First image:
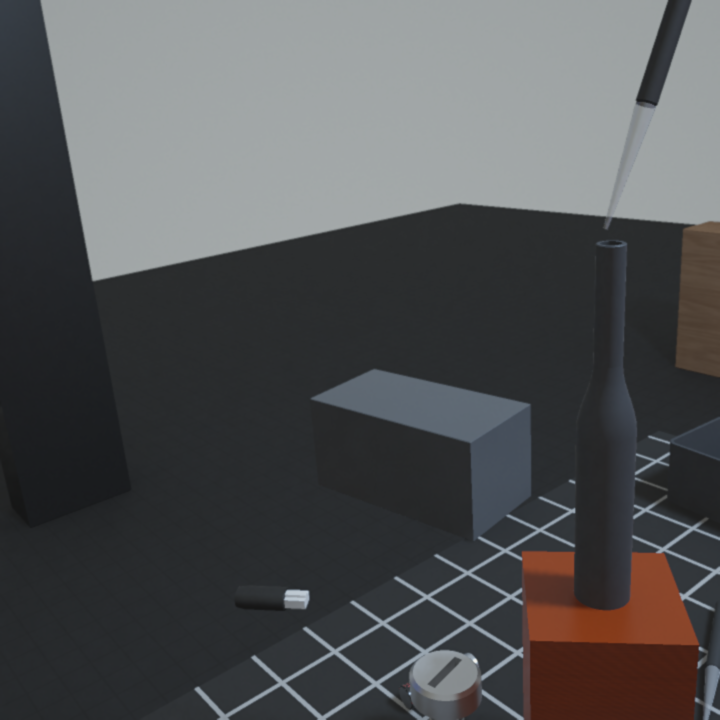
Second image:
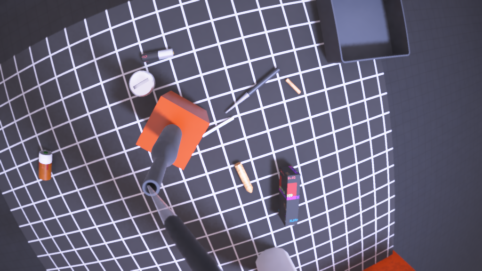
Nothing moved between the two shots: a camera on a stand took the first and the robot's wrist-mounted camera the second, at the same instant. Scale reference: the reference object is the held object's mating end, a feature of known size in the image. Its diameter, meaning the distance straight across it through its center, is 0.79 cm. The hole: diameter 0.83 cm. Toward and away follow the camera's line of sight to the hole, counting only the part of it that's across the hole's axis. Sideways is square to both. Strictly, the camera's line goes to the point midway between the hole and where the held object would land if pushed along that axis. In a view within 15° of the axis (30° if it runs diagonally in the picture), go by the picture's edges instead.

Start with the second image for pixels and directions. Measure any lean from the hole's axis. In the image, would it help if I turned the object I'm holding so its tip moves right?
Yes

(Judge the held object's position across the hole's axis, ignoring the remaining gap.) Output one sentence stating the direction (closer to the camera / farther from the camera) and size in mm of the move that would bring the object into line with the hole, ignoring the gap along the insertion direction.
Move it 3.1 mm farther from the camera.

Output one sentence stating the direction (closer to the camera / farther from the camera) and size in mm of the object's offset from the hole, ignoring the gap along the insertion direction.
The object is 3.1 mm closer to the camera.

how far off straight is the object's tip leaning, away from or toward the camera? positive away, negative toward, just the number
+11°

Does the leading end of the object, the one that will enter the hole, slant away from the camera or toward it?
away

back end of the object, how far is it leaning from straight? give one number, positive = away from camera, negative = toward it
-11°

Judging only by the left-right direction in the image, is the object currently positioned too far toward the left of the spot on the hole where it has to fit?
Yes

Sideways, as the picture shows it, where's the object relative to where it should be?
Too far left
